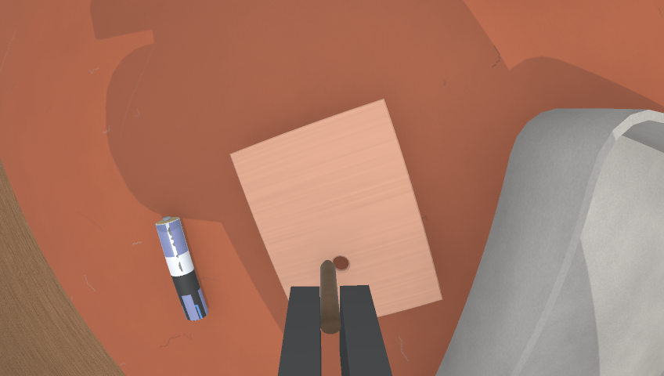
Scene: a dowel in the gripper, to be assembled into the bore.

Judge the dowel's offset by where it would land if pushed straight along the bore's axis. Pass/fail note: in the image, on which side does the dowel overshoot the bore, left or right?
Left

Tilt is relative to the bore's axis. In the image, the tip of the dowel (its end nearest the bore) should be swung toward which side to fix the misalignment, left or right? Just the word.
right

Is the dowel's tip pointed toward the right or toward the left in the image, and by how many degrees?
Toward the left, 9°
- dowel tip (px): (327, 264)
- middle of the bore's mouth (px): (340, 264)
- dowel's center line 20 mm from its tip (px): (329, 294)
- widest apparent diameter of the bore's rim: 16 px
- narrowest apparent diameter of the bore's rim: 15 px
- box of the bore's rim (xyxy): [332, 257, 348, 271]
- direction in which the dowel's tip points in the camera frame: [-0.03, -0.23, 0.97]
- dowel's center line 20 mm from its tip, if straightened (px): (318, 292)
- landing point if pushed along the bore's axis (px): (327, 263)
